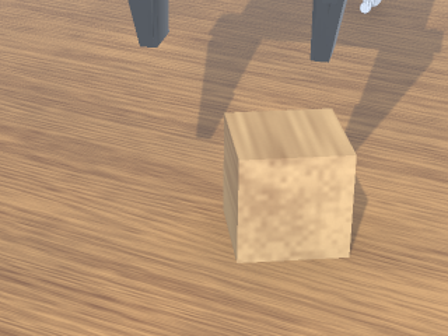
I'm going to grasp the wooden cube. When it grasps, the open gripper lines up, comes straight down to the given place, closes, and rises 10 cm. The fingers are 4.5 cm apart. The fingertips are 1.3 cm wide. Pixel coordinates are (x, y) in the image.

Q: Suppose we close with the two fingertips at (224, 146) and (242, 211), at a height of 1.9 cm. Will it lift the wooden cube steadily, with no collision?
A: Yes
